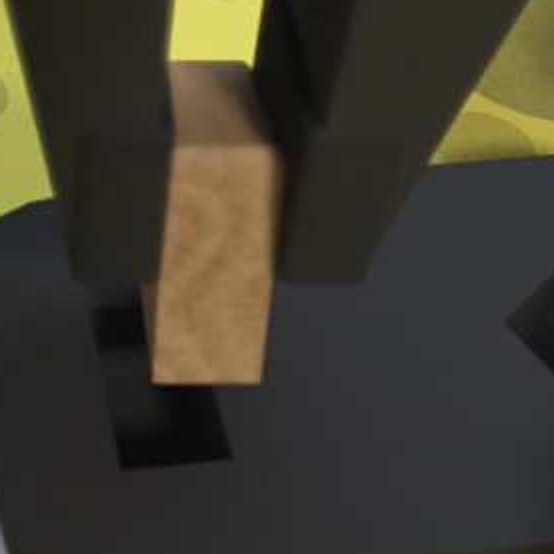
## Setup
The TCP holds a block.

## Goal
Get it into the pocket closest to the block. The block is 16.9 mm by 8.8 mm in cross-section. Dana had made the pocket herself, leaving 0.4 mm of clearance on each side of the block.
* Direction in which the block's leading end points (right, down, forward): [0.00, 0.87, 0.49]
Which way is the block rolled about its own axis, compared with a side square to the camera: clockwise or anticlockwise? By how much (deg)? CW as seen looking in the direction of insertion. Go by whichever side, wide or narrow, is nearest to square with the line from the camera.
9° anticlockwise
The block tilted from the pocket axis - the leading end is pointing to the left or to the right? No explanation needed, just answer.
Right
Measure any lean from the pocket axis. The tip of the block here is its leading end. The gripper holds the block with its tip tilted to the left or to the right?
The tip is tilted to the right.
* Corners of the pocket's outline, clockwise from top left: [88, 308], [188, 299], [233, 459], [120, 471]
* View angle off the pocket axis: 37°
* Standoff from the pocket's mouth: 4 mm
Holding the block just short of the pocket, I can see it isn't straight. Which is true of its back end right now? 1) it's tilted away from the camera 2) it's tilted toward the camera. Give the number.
1
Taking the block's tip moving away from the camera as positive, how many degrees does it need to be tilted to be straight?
13°
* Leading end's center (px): [193, 326]
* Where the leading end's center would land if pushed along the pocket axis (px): [190, 351]
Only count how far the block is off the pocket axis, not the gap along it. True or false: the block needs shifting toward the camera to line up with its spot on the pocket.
True
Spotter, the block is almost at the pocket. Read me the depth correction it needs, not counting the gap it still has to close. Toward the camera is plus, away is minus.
+4 mm
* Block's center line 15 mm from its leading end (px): [205, 182]
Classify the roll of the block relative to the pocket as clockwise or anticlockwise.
Clockwise
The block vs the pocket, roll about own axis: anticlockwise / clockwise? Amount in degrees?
7° clockwise
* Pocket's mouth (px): [156, 379]
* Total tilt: 13°
